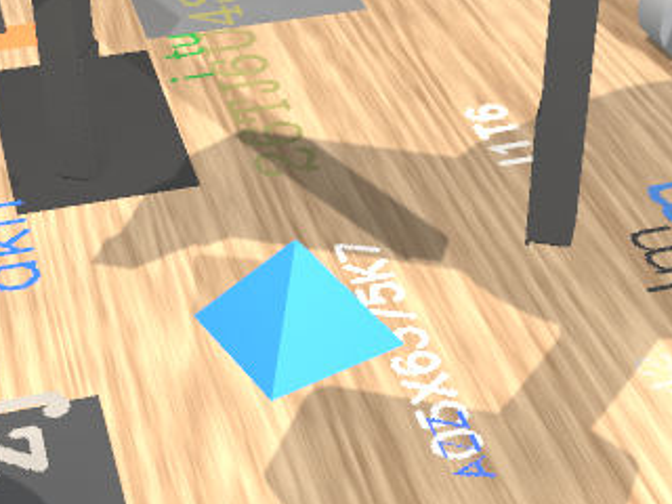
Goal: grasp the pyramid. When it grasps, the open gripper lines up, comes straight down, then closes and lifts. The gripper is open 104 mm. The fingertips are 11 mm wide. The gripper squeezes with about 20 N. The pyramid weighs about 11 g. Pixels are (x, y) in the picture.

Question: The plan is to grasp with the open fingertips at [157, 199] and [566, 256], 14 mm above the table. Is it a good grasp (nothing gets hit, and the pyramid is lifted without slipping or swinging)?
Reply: No
